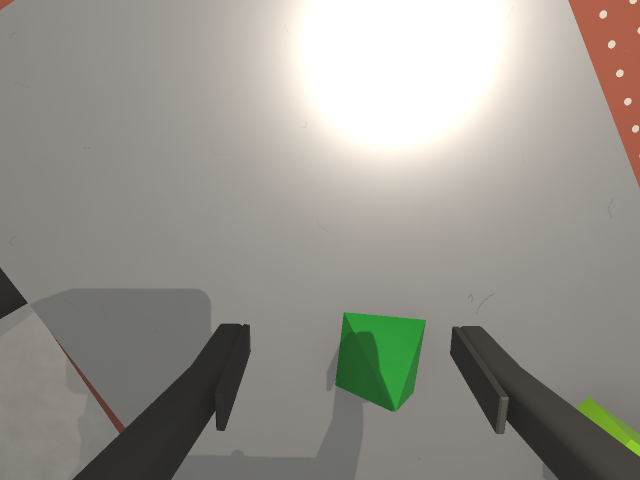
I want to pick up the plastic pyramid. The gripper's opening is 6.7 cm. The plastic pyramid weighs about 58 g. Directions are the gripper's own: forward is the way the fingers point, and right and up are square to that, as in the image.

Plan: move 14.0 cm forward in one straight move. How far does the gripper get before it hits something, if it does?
About 13.3 cm

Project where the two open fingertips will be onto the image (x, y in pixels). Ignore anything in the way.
(285, 237) and (387, 238)

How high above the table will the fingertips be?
-0.8 cm

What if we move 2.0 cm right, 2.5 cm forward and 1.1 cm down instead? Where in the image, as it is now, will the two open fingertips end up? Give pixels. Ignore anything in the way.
(311, 333) and (479, 334)

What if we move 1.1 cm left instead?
(216, 337) and (416, 339)

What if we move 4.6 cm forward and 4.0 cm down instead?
(269, 370) and (414, 372)

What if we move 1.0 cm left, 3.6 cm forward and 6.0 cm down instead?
(245, 421) and (394, 423)
